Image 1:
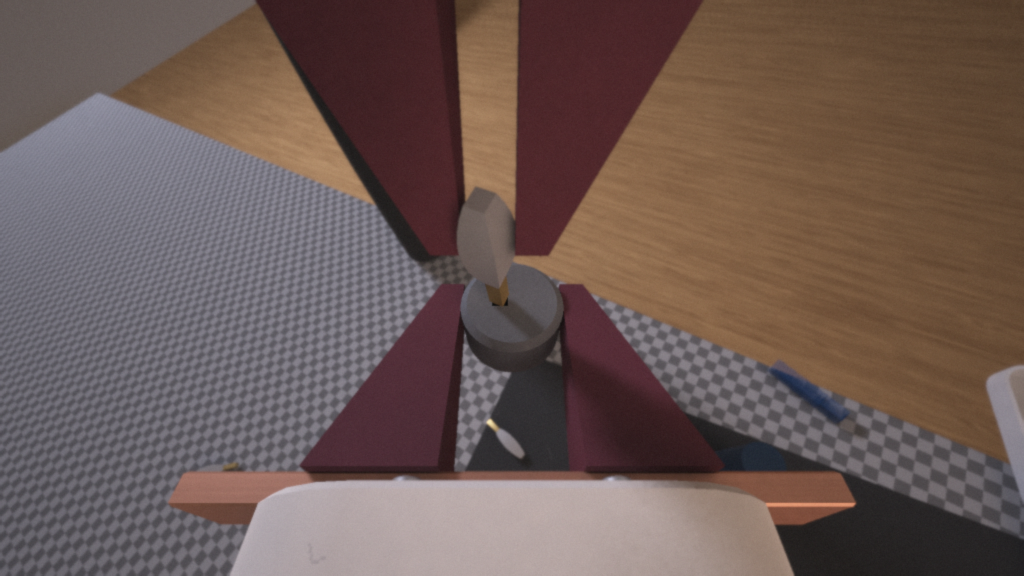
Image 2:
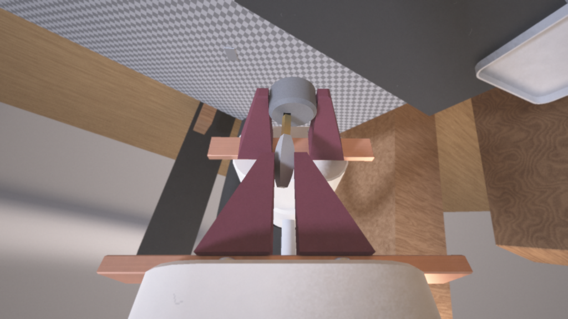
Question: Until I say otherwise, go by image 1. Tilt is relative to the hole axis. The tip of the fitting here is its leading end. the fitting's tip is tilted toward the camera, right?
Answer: no

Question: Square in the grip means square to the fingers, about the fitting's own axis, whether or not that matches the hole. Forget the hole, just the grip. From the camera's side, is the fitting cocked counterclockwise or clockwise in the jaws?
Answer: clockwise

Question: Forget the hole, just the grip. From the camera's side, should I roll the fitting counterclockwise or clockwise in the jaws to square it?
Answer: counterclockwise

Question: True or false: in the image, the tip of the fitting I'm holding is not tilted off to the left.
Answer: True

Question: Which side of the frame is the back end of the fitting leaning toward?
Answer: Left

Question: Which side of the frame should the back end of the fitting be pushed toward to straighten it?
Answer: Right

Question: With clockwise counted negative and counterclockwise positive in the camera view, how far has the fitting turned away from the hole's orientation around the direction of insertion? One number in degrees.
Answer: -25.3°

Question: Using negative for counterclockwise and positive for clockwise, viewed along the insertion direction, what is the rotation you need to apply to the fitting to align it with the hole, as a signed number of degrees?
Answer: -25.3°

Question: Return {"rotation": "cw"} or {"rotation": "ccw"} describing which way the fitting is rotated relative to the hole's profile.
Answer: {"rotation": "cw"}
